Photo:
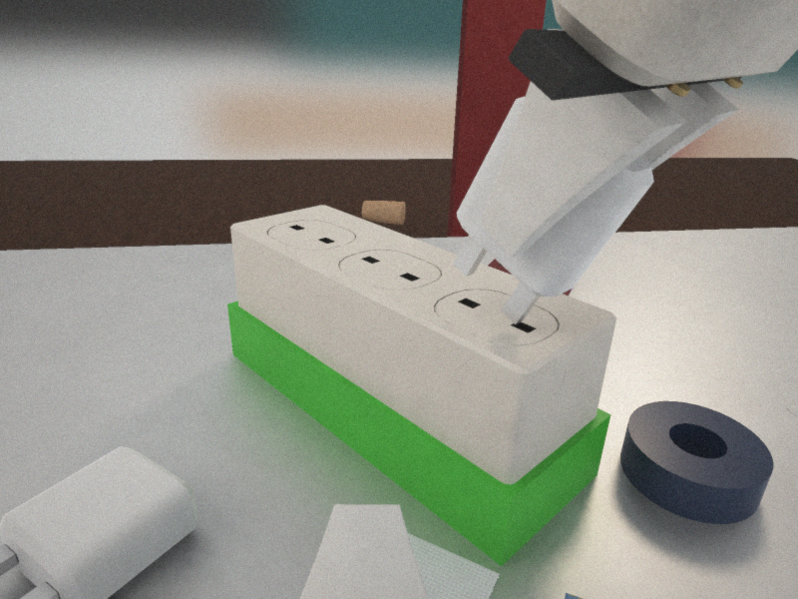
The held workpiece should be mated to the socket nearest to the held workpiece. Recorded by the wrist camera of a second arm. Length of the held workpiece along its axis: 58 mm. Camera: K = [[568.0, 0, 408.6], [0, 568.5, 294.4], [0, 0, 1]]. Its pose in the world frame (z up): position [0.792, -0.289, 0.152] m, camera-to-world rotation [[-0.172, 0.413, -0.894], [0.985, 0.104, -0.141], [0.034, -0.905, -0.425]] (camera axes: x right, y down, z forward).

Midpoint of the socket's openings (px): [495, 314]
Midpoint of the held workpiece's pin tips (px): [486, 292]
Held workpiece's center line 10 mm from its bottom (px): [500, 269]
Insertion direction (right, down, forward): [-0.03, 0.90, 0.42]
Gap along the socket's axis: 8.8 mm
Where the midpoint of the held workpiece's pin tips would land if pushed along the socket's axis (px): [483, 317]
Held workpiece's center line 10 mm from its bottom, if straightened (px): [489, 263]

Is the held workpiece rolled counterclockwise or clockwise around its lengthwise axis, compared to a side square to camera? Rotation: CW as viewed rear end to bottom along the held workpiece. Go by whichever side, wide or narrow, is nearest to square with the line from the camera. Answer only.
Clockwise

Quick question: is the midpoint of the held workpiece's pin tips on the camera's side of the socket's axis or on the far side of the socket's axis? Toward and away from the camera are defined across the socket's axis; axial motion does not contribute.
Camera's side

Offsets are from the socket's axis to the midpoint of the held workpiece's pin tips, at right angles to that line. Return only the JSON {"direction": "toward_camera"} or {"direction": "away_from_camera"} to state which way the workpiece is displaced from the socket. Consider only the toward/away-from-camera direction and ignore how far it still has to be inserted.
{"direction": "toward_camera"}

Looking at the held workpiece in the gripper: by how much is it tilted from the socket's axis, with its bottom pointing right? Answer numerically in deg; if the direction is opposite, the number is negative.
-22

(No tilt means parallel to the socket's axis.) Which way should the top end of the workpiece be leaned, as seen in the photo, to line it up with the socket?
Left

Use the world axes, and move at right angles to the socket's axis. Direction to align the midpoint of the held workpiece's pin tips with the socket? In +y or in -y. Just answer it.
+y

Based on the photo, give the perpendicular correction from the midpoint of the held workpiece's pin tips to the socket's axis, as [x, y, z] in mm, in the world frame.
[-2.9, 3.5, 0.0]

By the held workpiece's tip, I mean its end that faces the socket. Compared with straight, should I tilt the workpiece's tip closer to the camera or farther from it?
Closer to the camera.

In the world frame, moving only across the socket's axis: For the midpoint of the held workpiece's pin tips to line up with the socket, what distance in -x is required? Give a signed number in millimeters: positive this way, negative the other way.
2.9

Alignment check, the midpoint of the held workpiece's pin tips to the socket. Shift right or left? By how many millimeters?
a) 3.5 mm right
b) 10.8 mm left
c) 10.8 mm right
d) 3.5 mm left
a

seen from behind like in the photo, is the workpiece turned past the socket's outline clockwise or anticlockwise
anticlockwise

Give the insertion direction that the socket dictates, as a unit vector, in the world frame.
[0.00, 0.00, -1.00]
